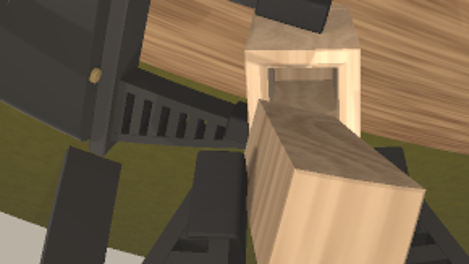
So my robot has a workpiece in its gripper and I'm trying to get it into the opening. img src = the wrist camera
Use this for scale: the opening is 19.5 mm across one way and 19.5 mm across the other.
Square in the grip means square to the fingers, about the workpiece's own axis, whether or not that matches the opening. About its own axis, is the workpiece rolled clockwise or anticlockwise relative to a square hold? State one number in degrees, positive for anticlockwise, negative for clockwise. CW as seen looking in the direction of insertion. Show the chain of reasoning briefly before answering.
Across its tip, its midline runs from (250, 135) to (322, 150)
Square in the fingers, that would run from (249, 144) to (323, 141)
So it's rolled about 16° clockwise
=> -16
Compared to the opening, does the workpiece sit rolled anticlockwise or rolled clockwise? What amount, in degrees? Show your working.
Across its tip, its midline runs from (250, 135) to (322, 150)
Matched to the opening, that would run from (249, 145) to (323, 140)
So it's rolled about 17° clockwise
=> 17° clockwise
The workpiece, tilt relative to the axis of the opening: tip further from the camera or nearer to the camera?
Further
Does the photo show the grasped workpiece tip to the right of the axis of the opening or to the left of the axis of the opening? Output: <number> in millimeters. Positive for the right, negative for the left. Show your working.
Tip at (286, 143), opening at (304, 102)
Gap along the axis ≈ 24.0 mm
Pushed straight in, it lands at (288, 100)
Its miss has a component of 15.9 px to the left
Scale that way ≈ 3.66 px/mm
Offset = 15.9 / 3.66 = 4.3 mm
=> -4.3
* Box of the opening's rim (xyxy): [267, 69, 340, 132]
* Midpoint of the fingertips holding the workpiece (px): (300, 169)
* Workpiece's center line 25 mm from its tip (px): (302, 170)
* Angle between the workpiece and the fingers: 36°
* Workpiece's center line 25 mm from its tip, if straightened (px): (285, 203)
